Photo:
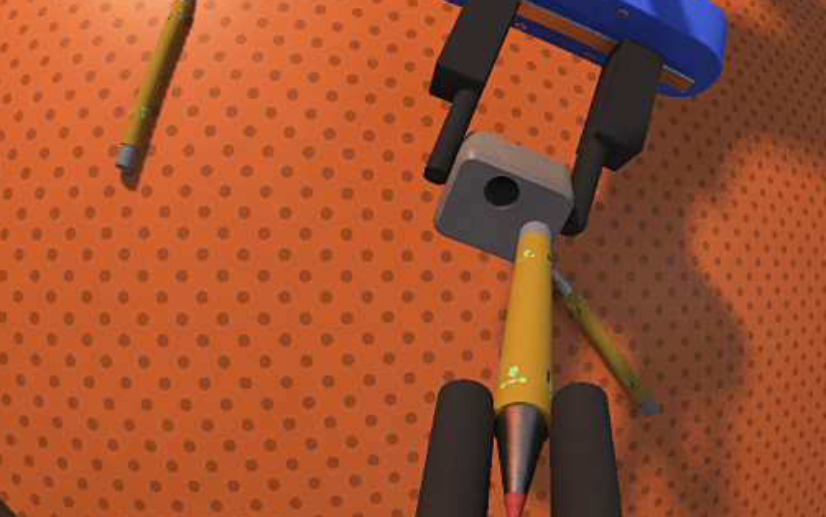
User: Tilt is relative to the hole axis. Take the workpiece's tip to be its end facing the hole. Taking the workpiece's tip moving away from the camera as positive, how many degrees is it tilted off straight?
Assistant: 9°
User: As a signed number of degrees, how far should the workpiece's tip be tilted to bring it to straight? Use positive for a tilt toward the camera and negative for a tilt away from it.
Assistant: +9°
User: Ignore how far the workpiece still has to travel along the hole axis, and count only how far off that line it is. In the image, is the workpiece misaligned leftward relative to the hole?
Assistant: No
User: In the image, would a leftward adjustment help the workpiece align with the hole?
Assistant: Yes
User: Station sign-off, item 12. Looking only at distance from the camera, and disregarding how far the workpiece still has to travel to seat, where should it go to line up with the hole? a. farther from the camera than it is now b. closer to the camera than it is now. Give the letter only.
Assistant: b
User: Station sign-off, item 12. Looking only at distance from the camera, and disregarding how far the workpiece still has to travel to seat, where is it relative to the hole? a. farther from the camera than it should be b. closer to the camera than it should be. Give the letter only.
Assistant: a
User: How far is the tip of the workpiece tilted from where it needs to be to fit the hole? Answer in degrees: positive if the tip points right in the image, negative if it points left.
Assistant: +2°
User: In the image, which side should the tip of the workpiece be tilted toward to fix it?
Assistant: Left
